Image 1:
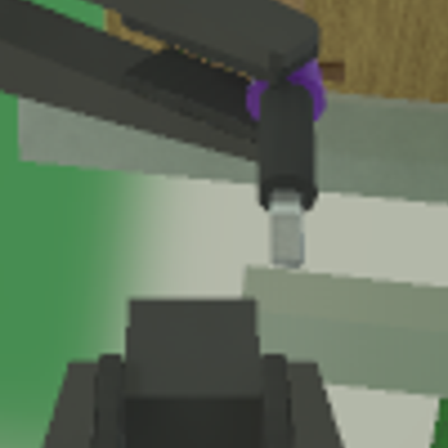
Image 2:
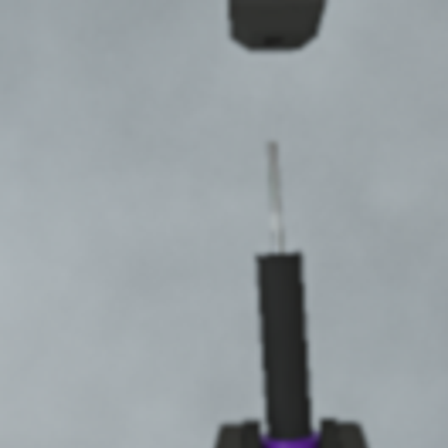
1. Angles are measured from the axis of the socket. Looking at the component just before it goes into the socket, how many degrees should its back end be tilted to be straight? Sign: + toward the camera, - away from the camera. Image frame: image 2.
+3.4°
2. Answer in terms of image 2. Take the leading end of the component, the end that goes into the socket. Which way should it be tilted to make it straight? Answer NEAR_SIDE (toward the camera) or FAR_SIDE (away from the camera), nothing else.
FAR_SIDE
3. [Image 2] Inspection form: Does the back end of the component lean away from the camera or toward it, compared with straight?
The back end leans 3.4° away from the camera.
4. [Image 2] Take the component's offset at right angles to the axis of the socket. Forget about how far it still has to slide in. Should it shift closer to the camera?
Yes
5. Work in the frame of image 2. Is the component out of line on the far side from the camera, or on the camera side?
On the far side from the camera, 10.5 mm.
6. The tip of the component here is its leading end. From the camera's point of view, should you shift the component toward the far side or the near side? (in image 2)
The near side
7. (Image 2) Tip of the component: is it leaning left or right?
Left.
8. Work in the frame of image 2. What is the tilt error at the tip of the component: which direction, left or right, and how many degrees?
Left, 2.6°
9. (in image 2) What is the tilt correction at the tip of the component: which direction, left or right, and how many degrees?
Right, 2.6°
